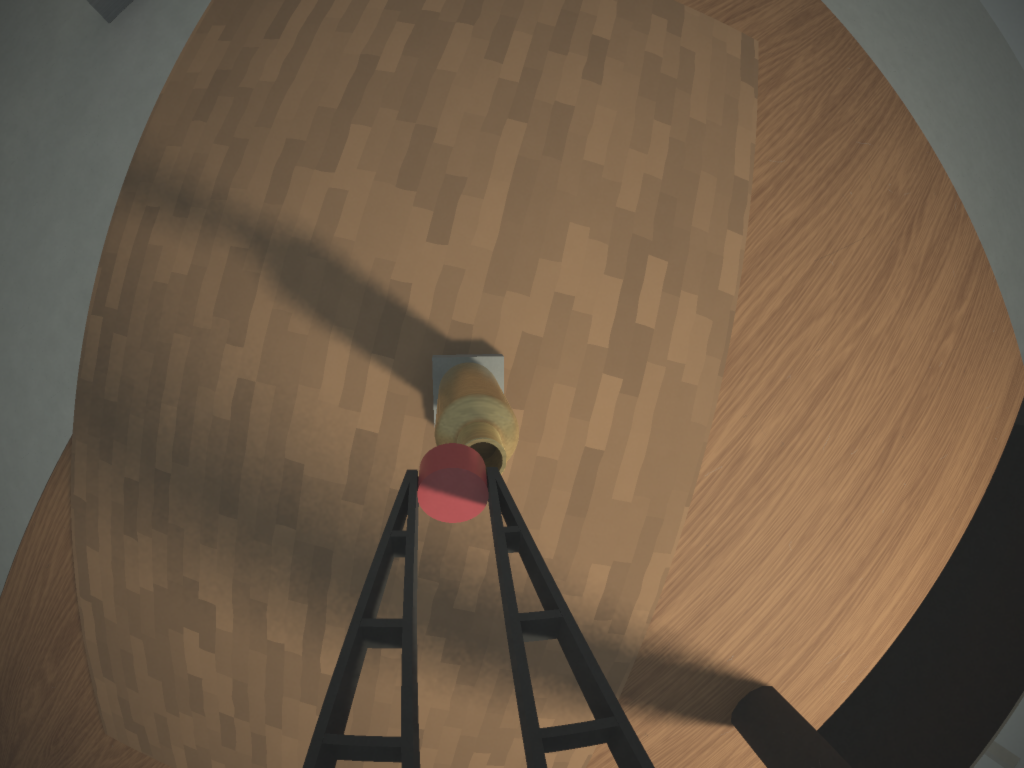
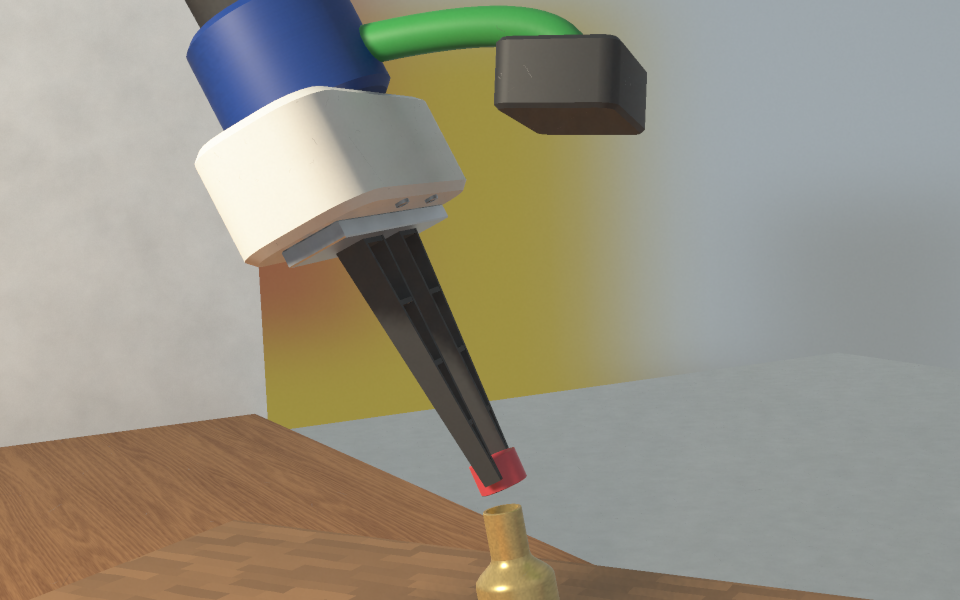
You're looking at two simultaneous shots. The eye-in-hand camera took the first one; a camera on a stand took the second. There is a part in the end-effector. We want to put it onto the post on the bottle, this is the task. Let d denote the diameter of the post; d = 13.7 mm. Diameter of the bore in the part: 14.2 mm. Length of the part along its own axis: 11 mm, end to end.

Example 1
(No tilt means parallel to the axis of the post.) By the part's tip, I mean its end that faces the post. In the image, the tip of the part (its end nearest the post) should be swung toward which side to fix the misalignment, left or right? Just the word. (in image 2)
left
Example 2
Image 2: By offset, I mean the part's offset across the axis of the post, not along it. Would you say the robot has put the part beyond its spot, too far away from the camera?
Yes
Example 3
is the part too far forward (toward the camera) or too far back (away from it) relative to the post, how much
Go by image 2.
too far back, 8 mm
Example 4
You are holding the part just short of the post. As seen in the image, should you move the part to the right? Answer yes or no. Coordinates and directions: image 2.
No
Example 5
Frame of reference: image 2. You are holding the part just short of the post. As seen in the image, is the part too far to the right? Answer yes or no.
Yes
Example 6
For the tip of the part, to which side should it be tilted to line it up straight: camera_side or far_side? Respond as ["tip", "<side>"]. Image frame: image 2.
["tip", "far_side"]
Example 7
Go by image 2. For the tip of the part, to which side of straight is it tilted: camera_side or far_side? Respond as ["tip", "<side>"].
["tip", "camera_side"]
